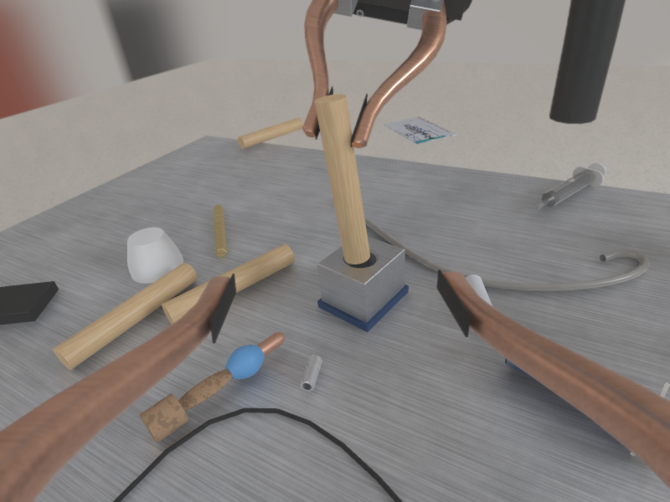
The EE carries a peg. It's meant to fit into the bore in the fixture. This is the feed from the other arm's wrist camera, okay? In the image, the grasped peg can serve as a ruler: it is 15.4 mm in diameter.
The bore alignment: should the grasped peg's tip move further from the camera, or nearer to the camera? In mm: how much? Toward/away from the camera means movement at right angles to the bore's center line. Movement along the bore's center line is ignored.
further, 0.5 mm
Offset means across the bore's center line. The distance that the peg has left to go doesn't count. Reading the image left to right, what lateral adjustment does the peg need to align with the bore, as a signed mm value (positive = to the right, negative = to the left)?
+2.2 mm
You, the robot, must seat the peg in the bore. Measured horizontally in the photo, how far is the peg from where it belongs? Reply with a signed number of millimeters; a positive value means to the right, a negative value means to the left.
-2.2 mm
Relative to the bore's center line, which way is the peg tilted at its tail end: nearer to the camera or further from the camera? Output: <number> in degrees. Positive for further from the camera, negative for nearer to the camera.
2
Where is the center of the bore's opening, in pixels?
(360, 257)
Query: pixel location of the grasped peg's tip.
(357, 256)
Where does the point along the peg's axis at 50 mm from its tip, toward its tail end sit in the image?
(343, 179)
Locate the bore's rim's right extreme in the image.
(376, 256)
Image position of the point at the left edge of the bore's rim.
(345, 258)
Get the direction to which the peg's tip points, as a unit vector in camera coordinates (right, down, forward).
[0.17, 0.84, 0.52]
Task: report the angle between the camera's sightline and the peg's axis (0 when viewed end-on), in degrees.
57 degrees
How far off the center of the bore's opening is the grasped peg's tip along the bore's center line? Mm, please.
0.9 mm
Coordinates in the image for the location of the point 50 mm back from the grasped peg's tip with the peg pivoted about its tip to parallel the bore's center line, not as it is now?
(352, 179)
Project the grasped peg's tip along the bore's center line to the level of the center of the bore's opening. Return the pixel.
(357, 258)
